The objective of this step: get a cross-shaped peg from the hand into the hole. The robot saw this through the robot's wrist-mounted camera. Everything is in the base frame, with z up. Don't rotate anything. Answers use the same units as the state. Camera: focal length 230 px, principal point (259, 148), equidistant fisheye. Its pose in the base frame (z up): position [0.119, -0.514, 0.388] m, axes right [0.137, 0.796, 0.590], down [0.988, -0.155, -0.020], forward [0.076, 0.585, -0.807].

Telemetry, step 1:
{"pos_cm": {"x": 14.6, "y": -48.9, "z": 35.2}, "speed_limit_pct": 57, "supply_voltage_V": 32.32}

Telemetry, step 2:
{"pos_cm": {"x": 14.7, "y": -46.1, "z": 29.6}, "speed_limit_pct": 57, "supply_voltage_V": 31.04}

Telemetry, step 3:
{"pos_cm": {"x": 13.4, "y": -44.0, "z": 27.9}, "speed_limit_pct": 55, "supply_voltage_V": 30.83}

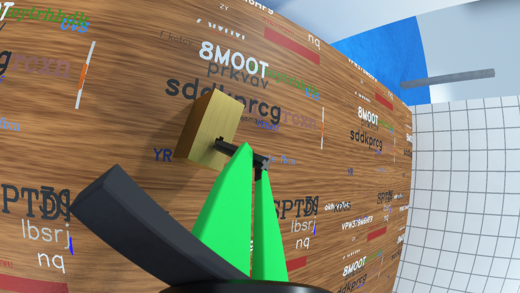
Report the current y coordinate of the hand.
-44.0
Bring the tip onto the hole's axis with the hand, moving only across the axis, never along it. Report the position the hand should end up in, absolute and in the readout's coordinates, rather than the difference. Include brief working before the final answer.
Now at {"x": 13.4, "y": -44.0, "z": 27.9}
Move by {"x": -0.2, "y": 0.3, "z": 0.0}
x: 13.4 - 0.2 = 13.2
y: -44.0 + 0.3 = -43.7
z: 27.9 + 0.0 = 27.9
Answer: {"x": 13.2, "y": -43.7, "z": 27.9}
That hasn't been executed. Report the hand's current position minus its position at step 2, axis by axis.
{"x": -1.3, "y": 2.1, "z": -1.7}
